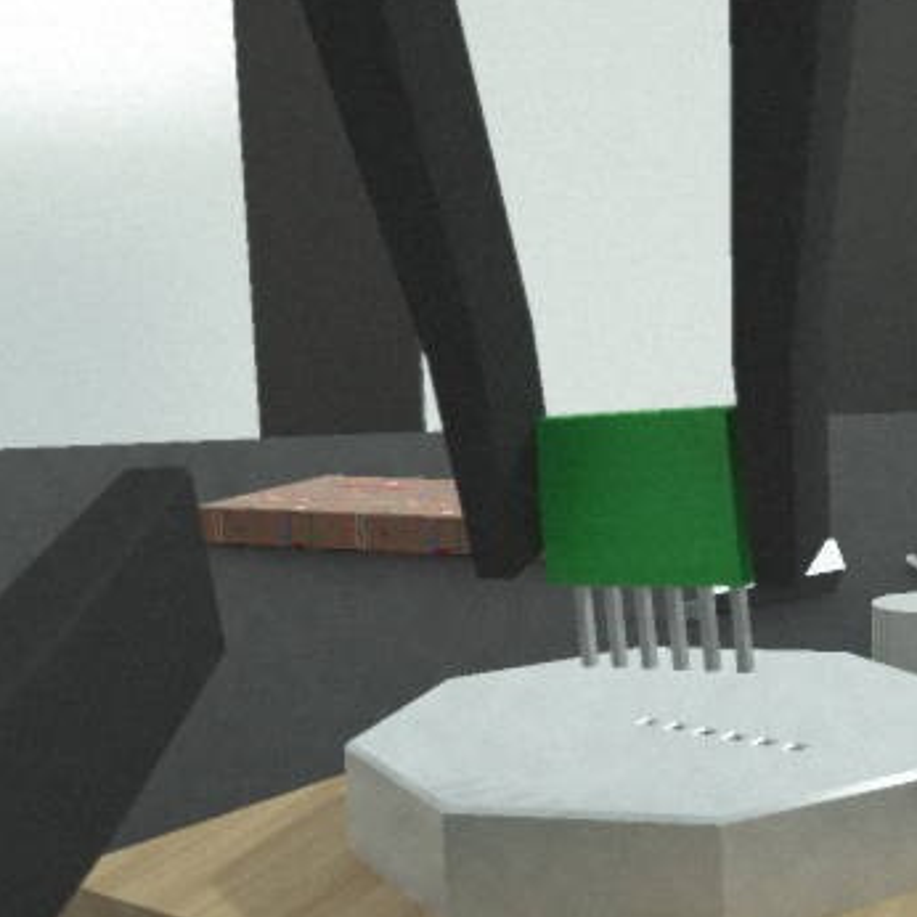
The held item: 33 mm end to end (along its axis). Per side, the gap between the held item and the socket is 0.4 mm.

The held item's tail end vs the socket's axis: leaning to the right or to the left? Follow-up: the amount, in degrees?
left, 4°
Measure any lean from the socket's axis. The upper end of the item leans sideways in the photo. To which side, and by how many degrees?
Left, 4°
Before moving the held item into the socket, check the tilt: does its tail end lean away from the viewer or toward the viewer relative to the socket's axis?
away
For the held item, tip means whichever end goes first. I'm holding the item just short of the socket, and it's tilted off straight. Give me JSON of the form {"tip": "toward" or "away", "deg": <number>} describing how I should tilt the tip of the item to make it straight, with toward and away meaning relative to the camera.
{"tip": "away", "deg": 3}
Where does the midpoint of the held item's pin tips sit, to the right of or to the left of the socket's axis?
left
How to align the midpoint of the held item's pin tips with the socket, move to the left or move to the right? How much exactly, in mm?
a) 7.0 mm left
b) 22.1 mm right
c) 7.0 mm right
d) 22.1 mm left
c
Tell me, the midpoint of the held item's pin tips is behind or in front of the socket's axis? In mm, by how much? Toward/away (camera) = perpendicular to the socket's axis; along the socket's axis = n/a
in front, 16.8 mm
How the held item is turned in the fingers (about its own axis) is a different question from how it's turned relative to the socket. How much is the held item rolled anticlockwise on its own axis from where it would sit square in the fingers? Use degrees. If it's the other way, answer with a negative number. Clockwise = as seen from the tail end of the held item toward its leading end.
-18
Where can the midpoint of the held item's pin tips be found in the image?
(666, 668)
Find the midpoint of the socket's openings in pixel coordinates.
(720, 733)
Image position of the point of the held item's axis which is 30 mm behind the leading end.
(641, 435)
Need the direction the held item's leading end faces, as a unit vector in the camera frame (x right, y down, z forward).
[0.09, 0.99, 0.10]
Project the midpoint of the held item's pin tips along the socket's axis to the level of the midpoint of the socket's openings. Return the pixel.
(669, 772)
